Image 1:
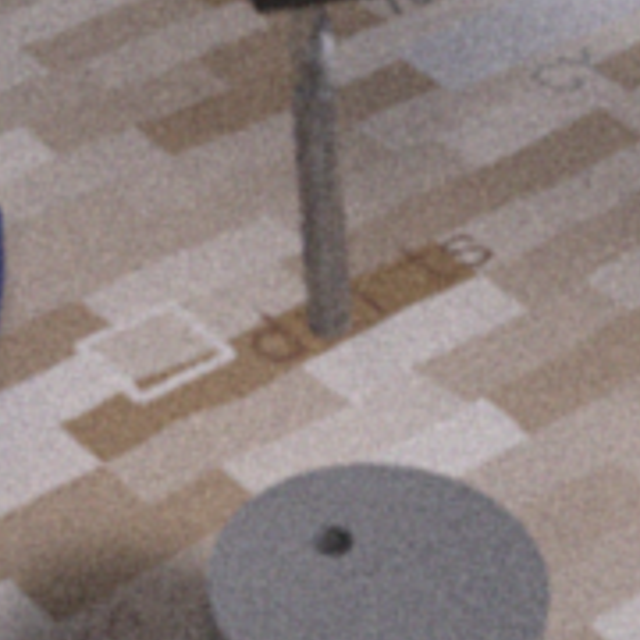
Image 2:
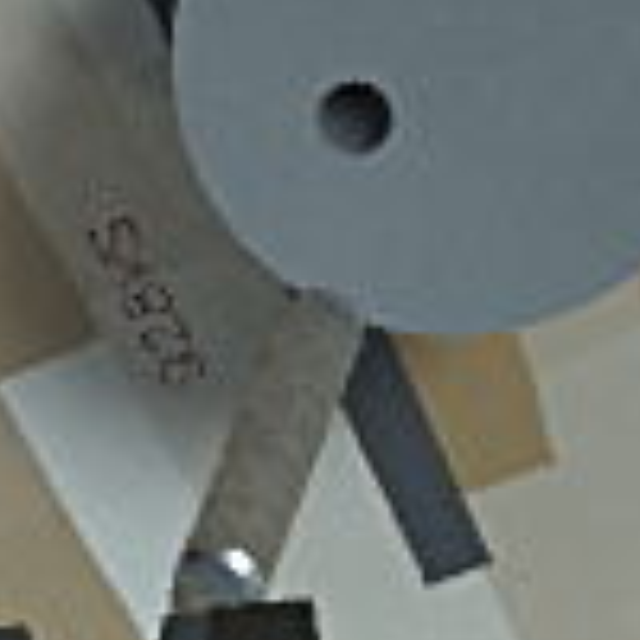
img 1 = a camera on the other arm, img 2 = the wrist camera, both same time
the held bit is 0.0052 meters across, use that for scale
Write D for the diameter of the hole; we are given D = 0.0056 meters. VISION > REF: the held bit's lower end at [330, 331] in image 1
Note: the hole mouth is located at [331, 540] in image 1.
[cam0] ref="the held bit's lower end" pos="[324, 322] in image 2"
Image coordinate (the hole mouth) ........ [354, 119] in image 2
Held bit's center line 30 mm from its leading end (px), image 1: [314, 91]
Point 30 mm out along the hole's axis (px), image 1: [342, 353]
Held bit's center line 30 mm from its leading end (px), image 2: [218, 586]
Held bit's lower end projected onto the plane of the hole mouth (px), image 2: [312, 126]
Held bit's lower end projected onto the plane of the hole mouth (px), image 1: [320, 524]

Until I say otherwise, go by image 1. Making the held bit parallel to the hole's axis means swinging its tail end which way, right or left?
Right

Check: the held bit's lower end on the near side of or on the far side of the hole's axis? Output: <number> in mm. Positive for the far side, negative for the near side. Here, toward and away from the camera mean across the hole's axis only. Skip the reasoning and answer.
3

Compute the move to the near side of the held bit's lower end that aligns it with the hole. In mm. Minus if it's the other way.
3

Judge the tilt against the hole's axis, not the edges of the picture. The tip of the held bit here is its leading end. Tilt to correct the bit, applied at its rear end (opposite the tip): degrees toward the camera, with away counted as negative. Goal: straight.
11.4°

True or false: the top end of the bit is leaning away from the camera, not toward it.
True

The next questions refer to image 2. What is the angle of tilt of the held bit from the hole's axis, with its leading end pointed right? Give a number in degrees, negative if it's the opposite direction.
12.8

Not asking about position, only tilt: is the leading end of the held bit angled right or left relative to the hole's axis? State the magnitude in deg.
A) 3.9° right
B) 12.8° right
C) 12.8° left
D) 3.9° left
B

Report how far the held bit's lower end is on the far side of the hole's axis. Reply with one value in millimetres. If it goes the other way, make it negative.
0
